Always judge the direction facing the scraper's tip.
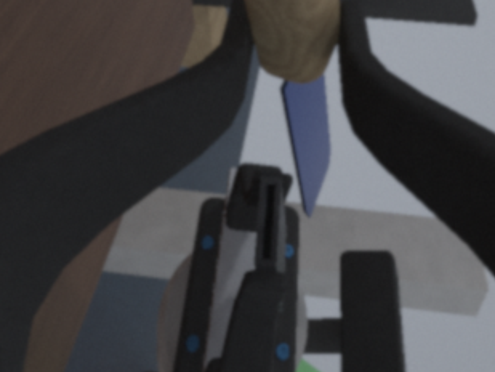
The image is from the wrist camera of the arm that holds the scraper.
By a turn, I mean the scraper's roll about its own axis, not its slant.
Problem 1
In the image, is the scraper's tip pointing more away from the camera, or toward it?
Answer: away
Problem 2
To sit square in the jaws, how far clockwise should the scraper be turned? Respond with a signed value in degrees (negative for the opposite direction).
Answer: 20.4
